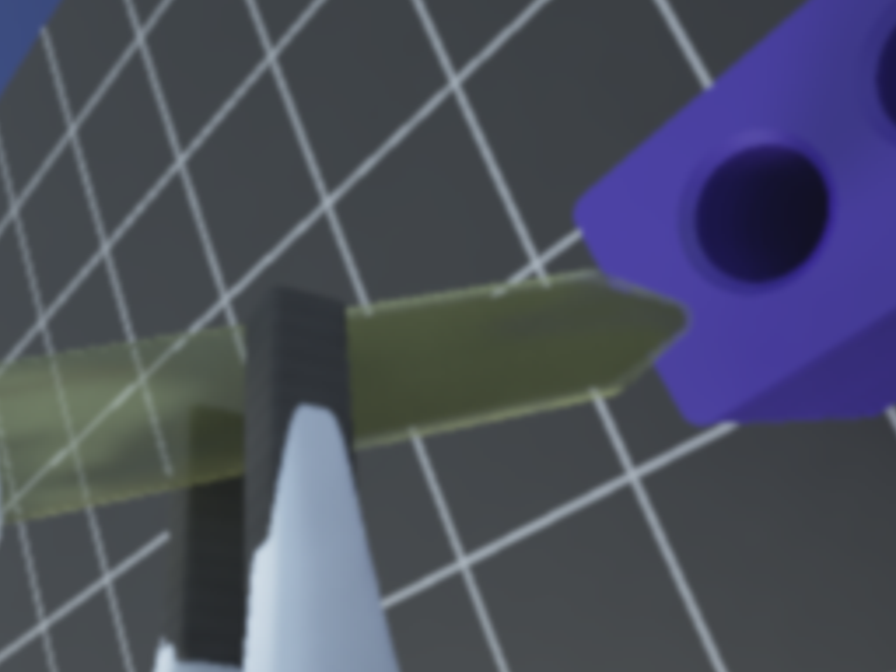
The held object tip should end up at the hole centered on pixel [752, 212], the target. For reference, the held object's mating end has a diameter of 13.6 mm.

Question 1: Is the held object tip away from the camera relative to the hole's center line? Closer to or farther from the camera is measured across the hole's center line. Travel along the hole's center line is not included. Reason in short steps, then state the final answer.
Tip at (681, 317), hole at (752, 212)
Gap along the axis ≈ 9.8 mm
Pushed straight in, it lands at (727, 320)
Its miss has a component of 7.4 px away from the camera
Scale that way ≈ 8.13 px/mm
Offset = 7.4 / 8.13 = 0.9 mm
Answer: Yes
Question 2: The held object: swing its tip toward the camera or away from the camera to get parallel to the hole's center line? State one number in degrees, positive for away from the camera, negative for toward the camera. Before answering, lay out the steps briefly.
Tip at (681, 317)
50 mm back along its center line: (284, 390)
If it were straight, that would be at (360, 297)
The difference has a component of 84.6 px away from the camera
At about 7.55 px/mm, that's 84.6 / 7.55 = 11.2 mm
Its back end leans asin(11.2 / 50) = 13° that way, so its tip points toward the camera
Answer: 13
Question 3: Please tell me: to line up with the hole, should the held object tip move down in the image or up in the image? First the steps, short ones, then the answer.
Tip at (681, 317), hole at (752, 212)
Gap along the axis ≈ 9.8 mm
Pushed straight in, it lands at (727, 320)
Its miss has a component of 110.1 px down in the image
Scale that way ≈ 8.63 px/mm
Offset = 110.1 / 8.63 = 12.8 mm
Answer: Up
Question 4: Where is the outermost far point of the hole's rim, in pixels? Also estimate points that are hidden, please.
(689, 207)
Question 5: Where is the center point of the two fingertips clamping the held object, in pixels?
(251, 371)
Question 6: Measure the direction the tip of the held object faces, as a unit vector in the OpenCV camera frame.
[0.91, -0.15, 0.40]
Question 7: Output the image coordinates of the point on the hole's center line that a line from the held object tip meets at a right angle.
(707, 204)
